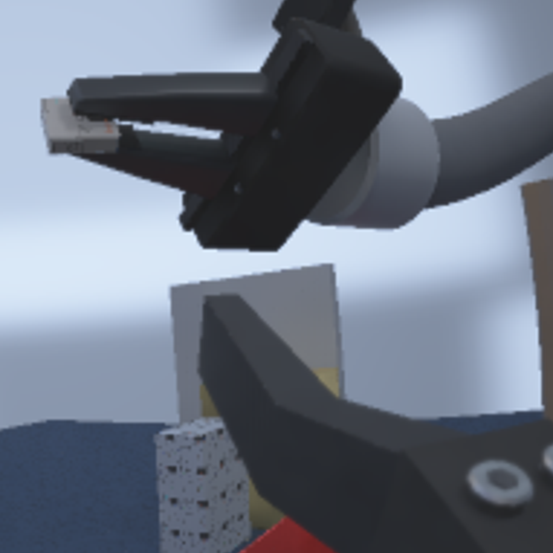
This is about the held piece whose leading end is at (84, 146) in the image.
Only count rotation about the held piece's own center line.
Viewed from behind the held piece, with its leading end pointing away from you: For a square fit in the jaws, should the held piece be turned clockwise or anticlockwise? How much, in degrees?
Anticlockwise, 14°
